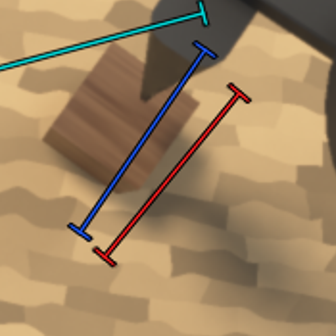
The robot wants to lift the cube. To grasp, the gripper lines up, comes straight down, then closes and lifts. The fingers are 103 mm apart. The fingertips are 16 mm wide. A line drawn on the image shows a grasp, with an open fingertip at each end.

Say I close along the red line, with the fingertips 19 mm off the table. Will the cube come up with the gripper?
No
